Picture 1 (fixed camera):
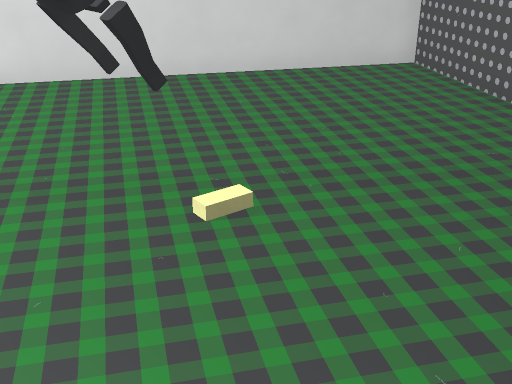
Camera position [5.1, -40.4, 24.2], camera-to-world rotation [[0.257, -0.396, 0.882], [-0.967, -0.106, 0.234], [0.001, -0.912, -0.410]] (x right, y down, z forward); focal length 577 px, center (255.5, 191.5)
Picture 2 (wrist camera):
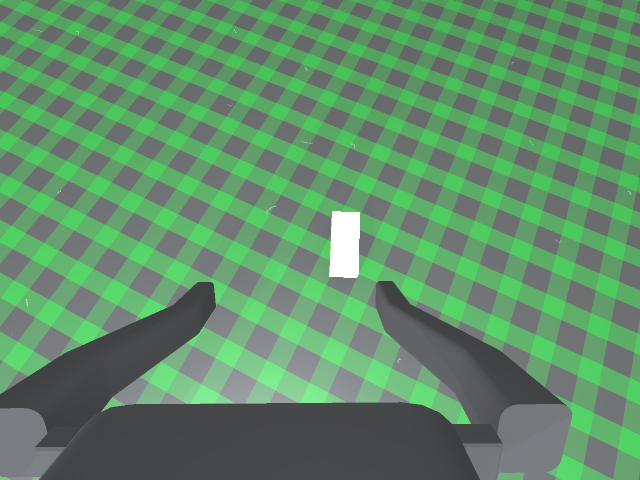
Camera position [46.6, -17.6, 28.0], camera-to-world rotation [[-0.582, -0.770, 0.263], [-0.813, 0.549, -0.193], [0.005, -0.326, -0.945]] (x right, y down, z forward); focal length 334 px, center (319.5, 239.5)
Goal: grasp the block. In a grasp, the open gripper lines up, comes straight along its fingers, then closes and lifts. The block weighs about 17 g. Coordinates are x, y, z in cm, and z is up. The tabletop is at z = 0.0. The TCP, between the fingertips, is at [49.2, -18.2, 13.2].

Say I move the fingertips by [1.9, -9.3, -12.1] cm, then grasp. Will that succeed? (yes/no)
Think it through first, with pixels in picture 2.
Open fingertips: [340, 238] and [423, 237]
Their height above the table: 1.1 cm
Way in: a finger hits the block at [333, 248].
Answer: no
